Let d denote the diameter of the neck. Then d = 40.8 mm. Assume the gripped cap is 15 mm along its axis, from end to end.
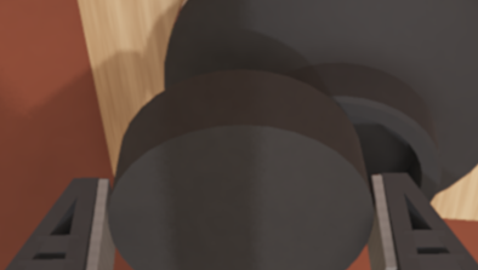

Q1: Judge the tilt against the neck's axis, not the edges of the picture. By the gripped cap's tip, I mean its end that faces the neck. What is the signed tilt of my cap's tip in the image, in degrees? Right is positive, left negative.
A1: -6.7°
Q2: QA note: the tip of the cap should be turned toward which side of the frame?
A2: Right
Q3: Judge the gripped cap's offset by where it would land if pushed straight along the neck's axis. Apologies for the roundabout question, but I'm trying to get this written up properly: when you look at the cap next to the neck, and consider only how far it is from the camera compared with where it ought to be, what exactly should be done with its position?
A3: Move it farther from the camera
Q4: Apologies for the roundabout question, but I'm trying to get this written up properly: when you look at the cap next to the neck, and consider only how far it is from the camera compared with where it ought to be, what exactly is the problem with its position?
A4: It's too close to the camera
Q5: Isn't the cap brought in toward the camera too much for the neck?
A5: Yes
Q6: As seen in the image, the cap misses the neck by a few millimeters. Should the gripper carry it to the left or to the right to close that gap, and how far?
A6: To the right, 18.3 mm
